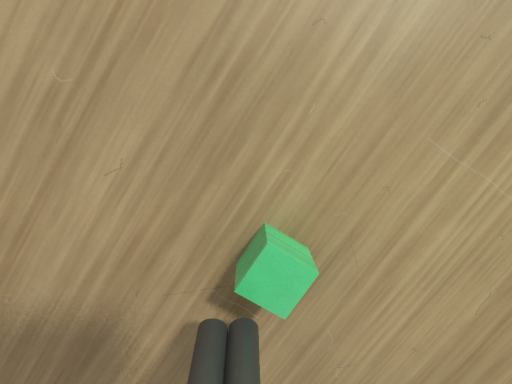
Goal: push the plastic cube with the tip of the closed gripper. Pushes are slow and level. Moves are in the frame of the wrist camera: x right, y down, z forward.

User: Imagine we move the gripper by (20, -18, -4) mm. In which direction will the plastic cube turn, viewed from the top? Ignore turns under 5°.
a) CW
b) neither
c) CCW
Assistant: c
